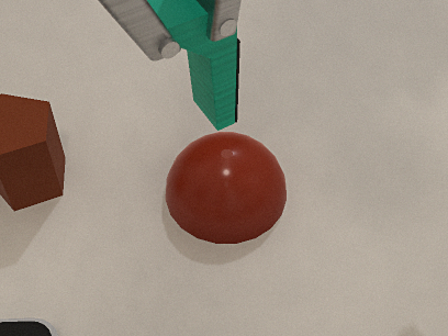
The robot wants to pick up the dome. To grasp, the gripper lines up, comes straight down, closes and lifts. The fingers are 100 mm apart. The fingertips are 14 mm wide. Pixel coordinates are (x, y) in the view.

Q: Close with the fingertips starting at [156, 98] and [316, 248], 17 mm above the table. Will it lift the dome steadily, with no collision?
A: No.
